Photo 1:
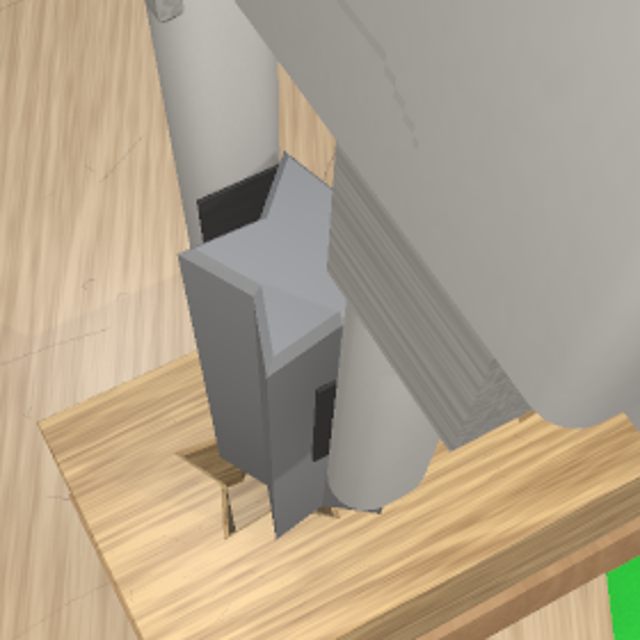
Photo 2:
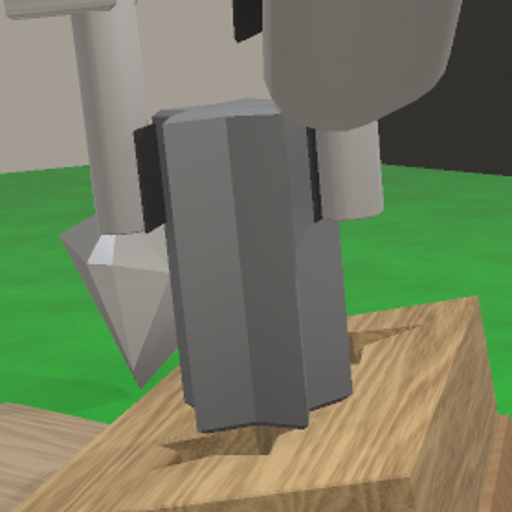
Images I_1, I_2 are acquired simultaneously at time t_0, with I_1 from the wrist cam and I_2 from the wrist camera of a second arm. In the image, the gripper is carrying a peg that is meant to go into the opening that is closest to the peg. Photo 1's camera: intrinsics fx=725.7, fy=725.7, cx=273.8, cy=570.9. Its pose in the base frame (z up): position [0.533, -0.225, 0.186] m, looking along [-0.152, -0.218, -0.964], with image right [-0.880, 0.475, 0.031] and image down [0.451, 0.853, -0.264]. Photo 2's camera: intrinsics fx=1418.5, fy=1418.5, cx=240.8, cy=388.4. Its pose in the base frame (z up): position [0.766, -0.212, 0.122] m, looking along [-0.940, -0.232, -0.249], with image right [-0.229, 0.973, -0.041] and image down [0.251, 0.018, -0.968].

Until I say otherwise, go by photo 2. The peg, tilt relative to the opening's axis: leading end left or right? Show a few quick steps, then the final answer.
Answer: Leading end at (264, 411)
50 mm back along its center line: (240, 168)
If it were straight, that would be at (214, 170)
The difference has a component of 25.6 px right
At about 5.08 px/mm, that's 25.6 / 5.08 = 5.0 mm
Its tail end leans asin(5.0 / 50) = 6° that way, so its leading end points left
=> Left

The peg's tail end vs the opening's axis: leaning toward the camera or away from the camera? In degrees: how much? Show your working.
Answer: If it were straight, the peg would be seen about 77° from end-on
It's seen about 74° from end-on
Its tail end leans 77 - 74 = 3° toward the camera, so its leading end points away from the camera
=> Toward, 3°

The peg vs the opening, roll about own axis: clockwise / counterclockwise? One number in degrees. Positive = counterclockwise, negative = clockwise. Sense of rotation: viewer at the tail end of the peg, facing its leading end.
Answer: 4

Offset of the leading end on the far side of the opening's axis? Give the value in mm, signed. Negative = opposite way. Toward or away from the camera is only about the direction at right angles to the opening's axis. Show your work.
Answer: Photo 2: leading end at (264, 411), opening at (229, 438)
Photo 1: leading end at (308, 463), opening at (268, 461)
Let g be the gap along the axis, d the offset away from photo 2's camera, and s the offset to the right in photo 2
s ≈ 8.0 mm
In photo 2 it looks 3.7 mm out along the axis: 0.97 g + 0.24 d = 3.7
In photo 1 it looks 8.4 mm across the axis (right is positive): 0.77 d + 0.63 s = 8.4
Solving: g = 2.7 mm, d = 4.4 mm
=> 4.4

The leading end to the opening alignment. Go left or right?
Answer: Left

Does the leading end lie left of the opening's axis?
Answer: No
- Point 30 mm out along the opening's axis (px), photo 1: (259, 370)
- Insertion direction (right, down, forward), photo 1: [0.05, 0.40, 0.91]
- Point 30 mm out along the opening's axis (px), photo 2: (199, 294)
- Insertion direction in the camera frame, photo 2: [0.20, 0.96, 0.21]
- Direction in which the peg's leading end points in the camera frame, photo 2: [0.10, 0.96, 0.27]
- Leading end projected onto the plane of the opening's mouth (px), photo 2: (267, 424)
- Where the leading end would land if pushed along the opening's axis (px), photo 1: (309, 470)

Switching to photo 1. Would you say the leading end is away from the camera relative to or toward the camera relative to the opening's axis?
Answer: Toward

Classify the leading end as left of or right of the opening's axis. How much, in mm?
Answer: Right, 8.6 mm

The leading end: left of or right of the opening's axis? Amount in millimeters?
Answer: Right, 8.6 mm

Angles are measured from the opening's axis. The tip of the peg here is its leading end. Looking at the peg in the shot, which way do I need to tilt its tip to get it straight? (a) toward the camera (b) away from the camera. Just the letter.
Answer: a

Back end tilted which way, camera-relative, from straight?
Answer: Toward the camera.
